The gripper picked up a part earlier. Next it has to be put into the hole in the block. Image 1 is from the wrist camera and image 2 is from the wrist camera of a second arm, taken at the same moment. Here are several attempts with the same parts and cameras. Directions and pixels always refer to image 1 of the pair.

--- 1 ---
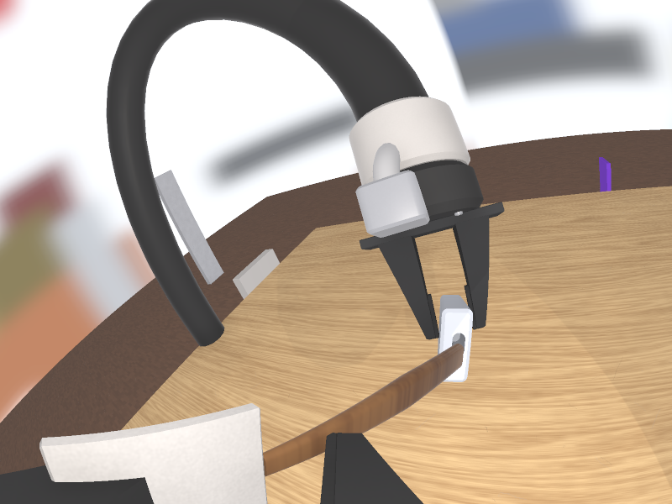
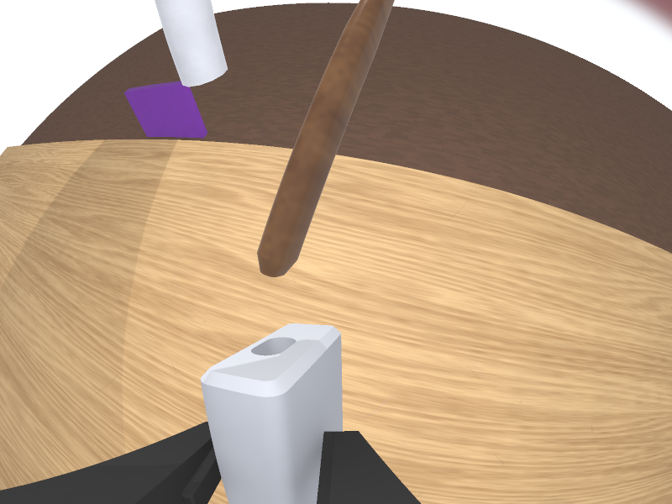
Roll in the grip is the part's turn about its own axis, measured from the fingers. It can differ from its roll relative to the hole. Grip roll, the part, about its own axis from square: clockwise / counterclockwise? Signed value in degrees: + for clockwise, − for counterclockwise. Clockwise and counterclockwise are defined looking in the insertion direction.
1

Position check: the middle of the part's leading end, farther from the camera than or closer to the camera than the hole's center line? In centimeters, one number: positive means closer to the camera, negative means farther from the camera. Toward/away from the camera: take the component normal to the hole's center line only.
-0.03

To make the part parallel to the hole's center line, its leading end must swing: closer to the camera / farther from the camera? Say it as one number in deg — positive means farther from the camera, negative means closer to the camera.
-8

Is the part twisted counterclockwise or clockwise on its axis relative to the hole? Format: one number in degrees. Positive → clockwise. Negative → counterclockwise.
0

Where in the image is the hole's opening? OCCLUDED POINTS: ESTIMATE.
(458, 345)

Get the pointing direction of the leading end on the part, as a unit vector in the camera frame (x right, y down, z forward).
[0.67, 0.05, 0.74]

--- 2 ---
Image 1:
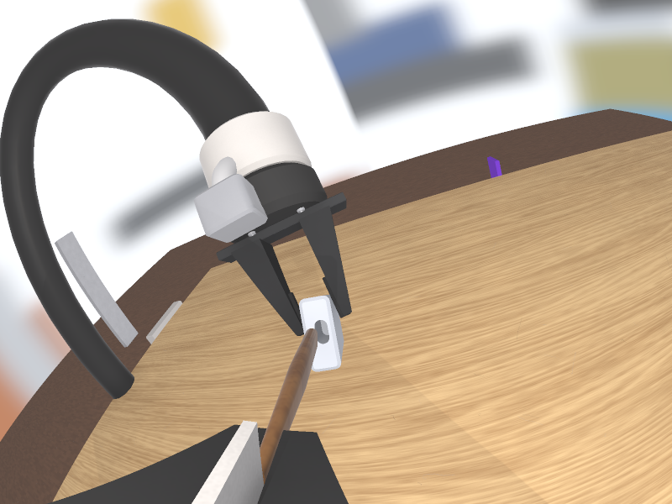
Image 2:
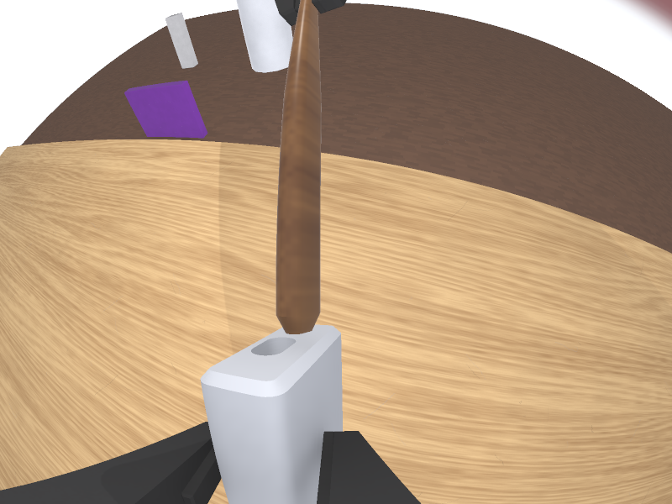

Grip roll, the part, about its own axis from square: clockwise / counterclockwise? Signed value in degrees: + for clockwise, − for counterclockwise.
0

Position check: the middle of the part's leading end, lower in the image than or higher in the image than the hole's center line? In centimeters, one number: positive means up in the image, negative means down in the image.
-0.29

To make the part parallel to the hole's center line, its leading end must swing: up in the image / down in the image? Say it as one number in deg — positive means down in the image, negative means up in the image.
6

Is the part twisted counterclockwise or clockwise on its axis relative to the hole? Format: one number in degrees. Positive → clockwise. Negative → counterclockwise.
11

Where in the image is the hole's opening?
(321, 331)

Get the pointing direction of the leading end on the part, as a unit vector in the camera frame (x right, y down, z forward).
[0.03, 0.01, 1.00]
